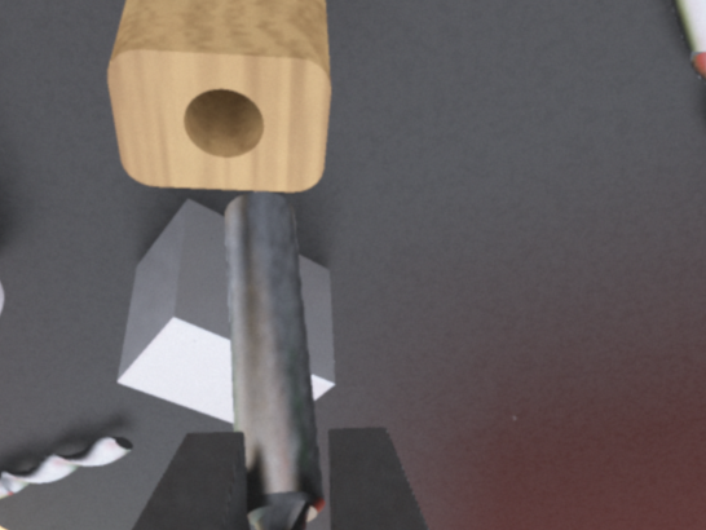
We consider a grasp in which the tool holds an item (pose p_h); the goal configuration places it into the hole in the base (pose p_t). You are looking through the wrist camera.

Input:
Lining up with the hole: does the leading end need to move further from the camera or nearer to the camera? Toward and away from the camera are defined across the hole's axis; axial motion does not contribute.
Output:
nearer

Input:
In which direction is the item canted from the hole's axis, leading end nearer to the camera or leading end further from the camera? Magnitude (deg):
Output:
6° nearer

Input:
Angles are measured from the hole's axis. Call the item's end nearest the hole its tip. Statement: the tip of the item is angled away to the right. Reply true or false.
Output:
false

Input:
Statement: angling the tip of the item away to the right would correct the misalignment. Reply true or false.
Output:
true

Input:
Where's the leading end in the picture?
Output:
(259, 210)

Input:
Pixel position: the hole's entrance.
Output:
(224, 124)

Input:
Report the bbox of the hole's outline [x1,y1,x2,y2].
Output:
[183, 88, 263, 157]

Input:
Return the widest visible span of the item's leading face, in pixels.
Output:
55

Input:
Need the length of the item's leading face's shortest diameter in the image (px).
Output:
38

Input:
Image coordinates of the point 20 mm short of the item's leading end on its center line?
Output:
(268, 335)

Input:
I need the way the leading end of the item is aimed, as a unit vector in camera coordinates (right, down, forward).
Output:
[-0.10, -0.86, 0.51]

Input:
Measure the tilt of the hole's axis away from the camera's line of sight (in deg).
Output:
35

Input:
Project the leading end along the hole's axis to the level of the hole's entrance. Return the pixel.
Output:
(261, 141)
